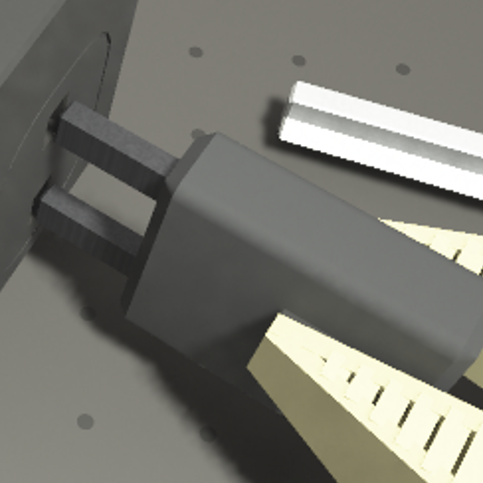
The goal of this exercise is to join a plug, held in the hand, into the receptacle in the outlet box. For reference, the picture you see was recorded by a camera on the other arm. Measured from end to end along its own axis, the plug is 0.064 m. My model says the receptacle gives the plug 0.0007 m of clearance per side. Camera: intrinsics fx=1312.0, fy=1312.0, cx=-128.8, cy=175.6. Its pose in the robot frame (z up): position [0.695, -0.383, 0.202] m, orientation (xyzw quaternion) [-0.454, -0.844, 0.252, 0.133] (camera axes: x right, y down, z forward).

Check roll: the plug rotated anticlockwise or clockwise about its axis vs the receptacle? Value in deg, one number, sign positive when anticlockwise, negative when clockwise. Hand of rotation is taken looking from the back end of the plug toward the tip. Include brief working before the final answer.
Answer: Across its tip, its midline runs from (44, 170) to (58, 154)
Matched to the receptacle, that would run from (44, 171) to (58, 153)
So it's rolled about 2° clockwise
=> -2

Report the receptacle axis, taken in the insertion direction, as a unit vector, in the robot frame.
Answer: [0.00, -1.00, 0.00]

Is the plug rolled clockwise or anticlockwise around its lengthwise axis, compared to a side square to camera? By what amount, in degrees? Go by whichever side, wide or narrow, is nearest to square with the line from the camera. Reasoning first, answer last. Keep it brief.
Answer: Across its tip, its midline runs from (44, 170) to (58, 154)
Square to the camera, that would run from (45, 173) to (58, 151)
So it's rolled about 34° clockwise
=> 34° clockwise

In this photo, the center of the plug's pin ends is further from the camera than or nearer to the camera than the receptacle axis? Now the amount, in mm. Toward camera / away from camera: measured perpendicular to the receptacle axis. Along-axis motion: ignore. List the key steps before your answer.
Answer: Tip at (51, 162), receptacle at (47, 162)
Gap along the axis ≈ 0.4 mm
Pushed straight in, it lands at (49, 161)
Its miss has a component of 1.3 px further from the camera
Scale that way ≈ 1.26 px/mm
Offset = 1.3 / 1.26 = 1.0 mm
=> 1.0 mm further

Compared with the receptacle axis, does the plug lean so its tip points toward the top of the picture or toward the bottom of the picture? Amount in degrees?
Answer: 3° up

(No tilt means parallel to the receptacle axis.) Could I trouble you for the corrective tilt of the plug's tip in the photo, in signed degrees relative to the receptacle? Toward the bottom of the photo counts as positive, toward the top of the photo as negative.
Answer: +3°

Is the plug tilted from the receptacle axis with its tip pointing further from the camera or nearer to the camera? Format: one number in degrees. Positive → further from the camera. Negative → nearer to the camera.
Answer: 1

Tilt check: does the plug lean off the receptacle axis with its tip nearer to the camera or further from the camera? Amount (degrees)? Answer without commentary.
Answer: 1° further

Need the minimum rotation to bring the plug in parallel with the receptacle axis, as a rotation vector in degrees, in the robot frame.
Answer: [1, 0, 3]

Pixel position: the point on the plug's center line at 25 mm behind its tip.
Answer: (192, 245)

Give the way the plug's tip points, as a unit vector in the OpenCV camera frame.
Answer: [-0.81, -0.50, 0.32]

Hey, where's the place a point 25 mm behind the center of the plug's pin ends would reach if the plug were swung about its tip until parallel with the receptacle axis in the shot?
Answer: (196, 238)

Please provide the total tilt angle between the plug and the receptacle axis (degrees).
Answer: 3
